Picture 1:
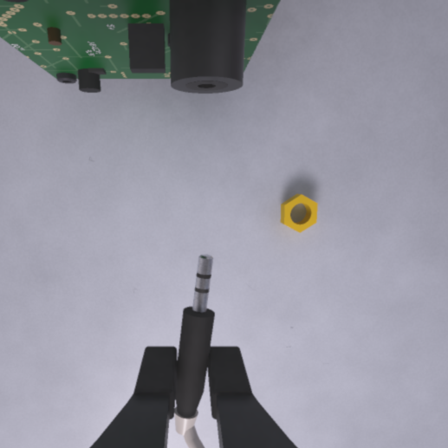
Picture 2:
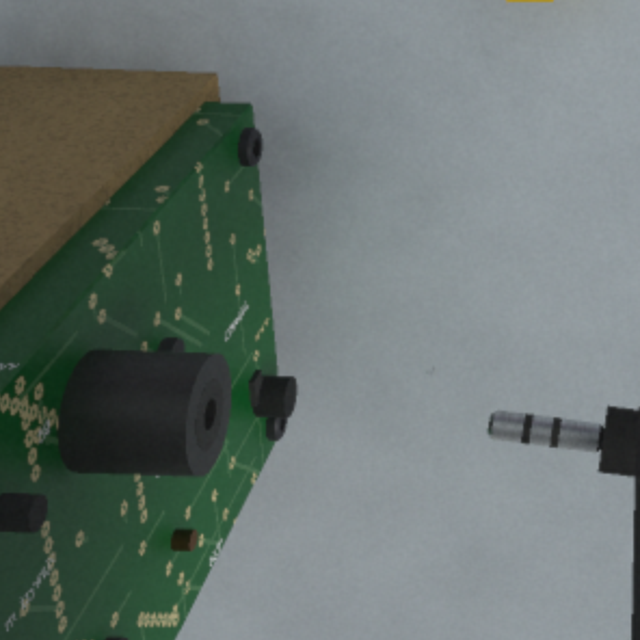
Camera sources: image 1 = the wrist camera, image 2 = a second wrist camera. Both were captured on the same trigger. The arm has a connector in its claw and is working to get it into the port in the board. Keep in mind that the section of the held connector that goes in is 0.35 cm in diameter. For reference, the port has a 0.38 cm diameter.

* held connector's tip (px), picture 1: (206, 255)
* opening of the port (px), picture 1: (206, 85)
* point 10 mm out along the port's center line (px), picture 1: (205, 139)
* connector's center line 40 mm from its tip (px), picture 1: (187, 402)
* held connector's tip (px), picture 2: (489, 423)
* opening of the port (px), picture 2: (209, 414)
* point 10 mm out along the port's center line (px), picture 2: (290, 417)
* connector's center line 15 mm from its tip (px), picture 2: (610, 439)
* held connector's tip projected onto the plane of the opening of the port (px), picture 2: (207, 414)
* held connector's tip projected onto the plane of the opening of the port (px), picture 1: (208, 85)
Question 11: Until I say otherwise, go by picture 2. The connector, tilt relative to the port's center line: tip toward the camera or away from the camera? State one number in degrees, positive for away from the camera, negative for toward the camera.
-4
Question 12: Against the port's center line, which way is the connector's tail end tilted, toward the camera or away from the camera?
away
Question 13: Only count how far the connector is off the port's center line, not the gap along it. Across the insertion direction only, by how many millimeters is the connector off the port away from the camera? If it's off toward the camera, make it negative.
-1 mm
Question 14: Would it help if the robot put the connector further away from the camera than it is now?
Yes
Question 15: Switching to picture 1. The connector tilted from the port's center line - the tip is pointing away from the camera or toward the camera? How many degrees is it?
0°
